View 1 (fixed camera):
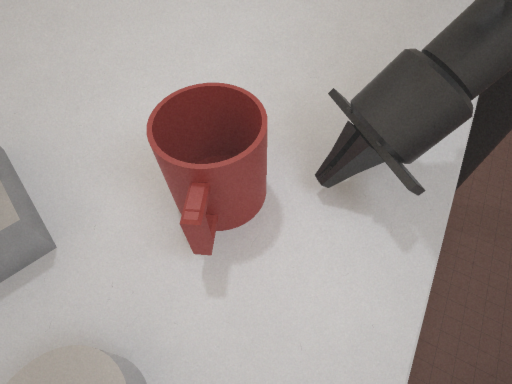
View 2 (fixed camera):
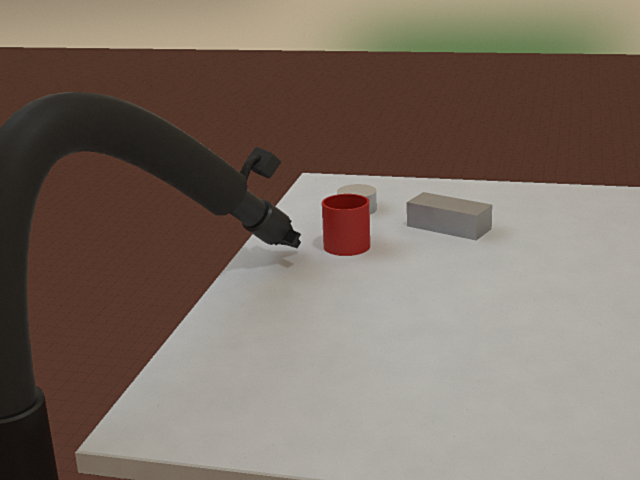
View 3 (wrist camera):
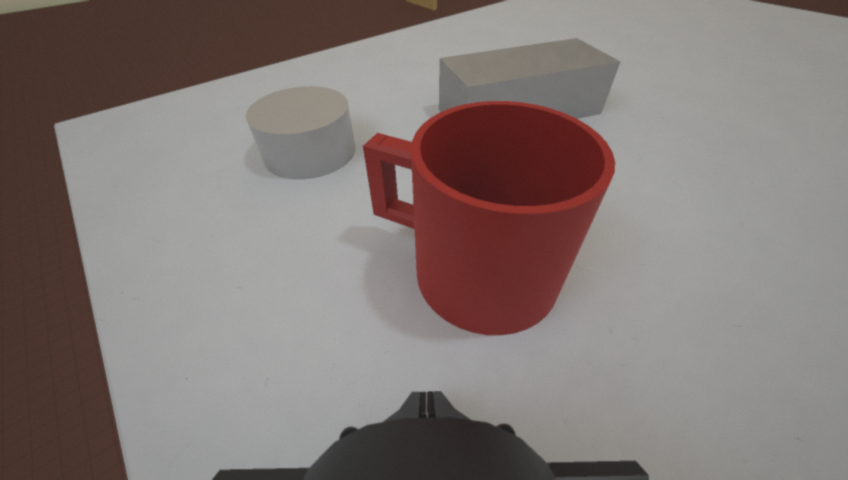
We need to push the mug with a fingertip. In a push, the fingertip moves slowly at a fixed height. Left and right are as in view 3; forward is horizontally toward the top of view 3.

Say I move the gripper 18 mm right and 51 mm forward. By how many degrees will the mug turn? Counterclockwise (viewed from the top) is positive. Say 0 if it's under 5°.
0

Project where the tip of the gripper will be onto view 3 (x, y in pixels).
(465, 290)

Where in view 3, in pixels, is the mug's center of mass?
(482, 225)

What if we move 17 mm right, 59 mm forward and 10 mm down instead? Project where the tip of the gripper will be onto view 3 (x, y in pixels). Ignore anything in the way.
(461, 289)

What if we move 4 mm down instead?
(426, 409)

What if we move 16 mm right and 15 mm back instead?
(474, 451)

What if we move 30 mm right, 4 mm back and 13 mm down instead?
(505, 429)

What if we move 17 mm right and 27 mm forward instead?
(467, 337)

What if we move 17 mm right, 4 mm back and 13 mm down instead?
(471, 427)
